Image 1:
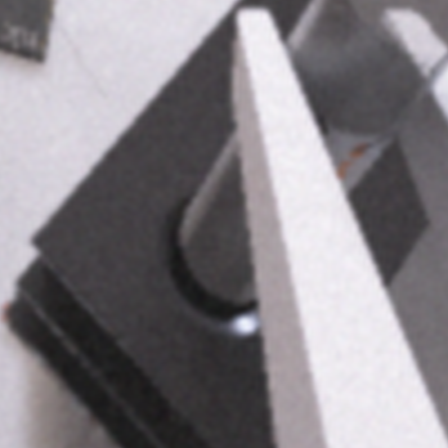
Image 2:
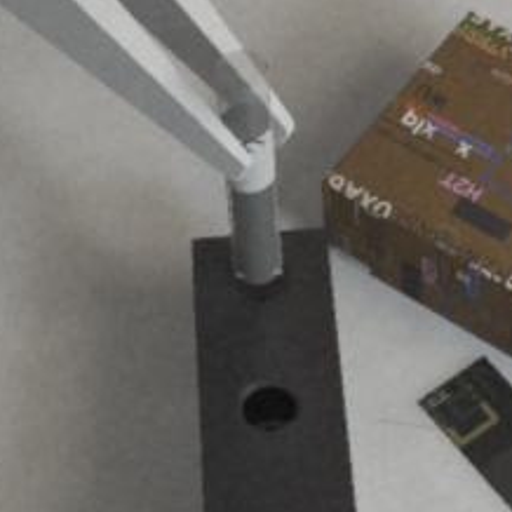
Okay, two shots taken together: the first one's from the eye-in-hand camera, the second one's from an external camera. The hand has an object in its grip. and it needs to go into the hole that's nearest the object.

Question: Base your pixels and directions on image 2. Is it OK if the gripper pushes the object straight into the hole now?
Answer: Yes. It's lined up and straight, so guide it straight in.
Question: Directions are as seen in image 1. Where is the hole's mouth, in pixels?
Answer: (219, 260)
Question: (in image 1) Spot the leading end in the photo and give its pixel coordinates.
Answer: (228, 248)
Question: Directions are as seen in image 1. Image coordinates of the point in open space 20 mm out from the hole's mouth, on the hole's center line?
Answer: (253, 210)
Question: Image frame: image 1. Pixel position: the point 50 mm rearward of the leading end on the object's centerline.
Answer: (332, 98)
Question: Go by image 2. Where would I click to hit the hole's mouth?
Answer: (259, 279)
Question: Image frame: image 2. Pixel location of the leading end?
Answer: (258, 267)
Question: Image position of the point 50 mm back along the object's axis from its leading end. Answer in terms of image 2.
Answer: (247, 142)
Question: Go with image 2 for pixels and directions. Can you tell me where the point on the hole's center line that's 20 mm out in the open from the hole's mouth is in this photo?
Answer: (255, 232)
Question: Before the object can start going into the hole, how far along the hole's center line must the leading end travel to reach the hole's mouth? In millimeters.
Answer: 5.4 mm
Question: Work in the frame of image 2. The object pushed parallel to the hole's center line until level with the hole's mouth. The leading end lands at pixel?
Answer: (259, 279)
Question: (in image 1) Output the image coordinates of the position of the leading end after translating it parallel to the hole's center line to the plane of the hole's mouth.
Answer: (219, 260)
